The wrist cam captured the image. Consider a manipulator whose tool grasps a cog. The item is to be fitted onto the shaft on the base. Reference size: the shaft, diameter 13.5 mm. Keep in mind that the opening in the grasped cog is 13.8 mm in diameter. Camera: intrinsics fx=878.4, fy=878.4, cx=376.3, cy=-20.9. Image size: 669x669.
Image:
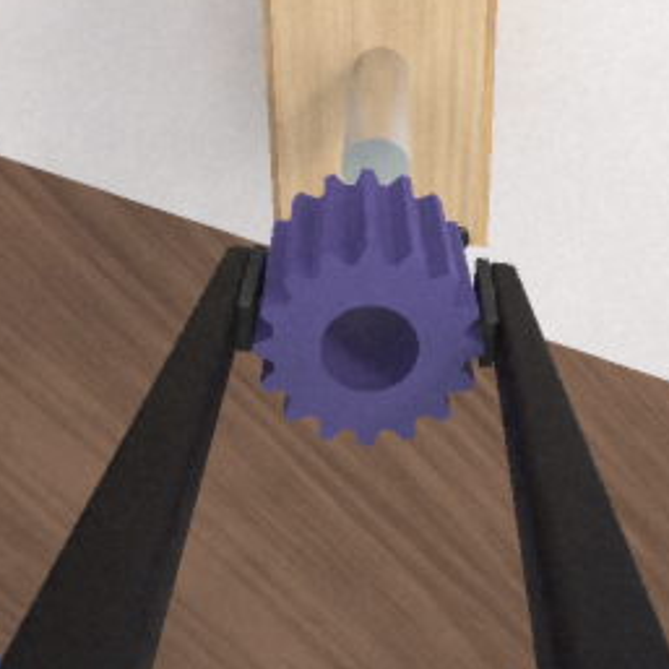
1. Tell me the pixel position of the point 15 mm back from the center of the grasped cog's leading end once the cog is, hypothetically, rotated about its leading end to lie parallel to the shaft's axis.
[361, 321]

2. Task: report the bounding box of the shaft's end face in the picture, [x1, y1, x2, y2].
[341, 138, 410, 199]

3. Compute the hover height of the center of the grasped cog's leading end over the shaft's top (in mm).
28.0

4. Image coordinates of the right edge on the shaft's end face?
[410, 171]

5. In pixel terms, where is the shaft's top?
[375, 169]

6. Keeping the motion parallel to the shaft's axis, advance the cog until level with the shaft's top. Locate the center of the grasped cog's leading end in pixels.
[371, 169]

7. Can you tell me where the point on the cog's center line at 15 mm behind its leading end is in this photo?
[367, 315]

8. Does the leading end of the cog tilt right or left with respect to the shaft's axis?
left

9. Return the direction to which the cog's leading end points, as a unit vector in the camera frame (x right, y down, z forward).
[-0.04, -0.25, 0.97]

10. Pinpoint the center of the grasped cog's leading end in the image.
[365, 258]

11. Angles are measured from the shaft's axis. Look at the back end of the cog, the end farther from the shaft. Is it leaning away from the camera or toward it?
Toward it

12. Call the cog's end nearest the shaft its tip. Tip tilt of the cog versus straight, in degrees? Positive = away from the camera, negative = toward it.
+4°

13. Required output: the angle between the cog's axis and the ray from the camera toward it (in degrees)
32
